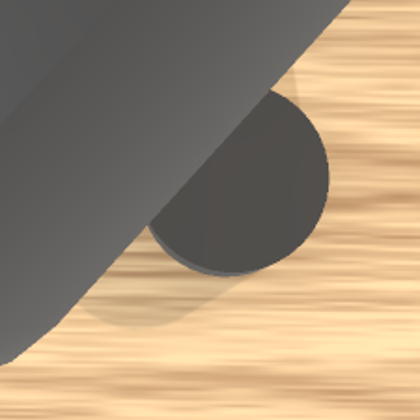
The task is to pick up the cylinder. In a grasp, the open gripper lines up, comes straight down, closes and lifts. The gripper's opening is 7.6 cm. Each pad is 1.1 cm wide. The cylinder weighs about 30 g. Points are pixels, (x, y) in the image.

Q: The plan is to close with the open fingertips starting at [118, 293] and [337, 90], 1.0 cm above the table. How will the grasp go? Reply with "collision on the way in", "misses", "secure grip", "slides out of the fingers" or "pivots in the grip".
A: secure grip
